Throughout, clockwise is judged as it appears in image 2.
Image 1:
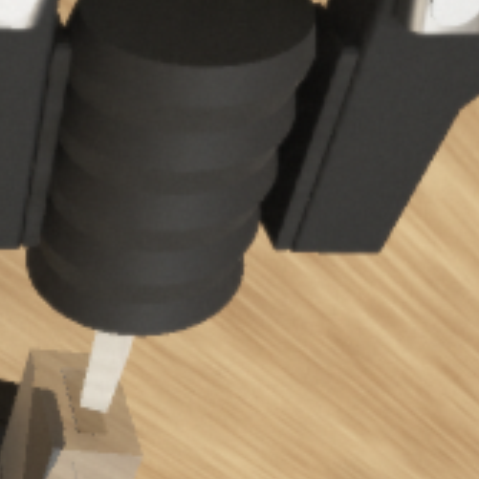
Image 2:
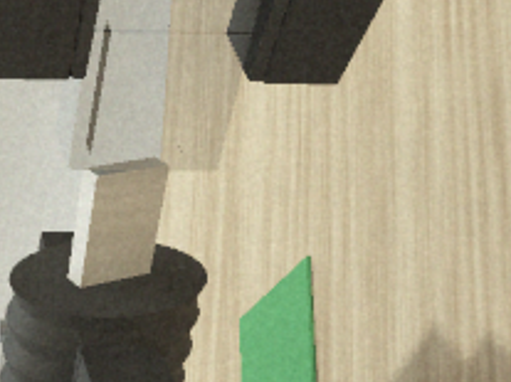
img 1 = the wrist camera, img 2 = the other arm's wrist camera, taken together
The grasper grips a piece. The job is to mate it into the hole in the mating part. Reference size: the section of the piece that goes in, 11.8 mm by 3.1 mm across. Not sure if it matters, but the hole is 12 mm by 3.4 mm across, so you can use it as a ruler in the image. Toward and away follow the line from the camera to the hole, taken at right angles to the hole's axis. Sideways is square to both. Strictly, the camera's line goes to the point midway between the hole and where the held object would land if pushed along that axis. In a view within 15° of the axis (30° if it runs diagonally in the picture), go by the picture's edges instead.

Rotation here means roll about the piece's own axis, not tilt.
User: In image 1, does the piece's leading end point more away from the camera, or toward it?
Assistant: away
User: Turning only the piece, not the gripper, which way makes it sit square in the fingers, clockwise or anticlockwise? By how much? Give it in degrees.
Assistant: 23 degrees clockwise
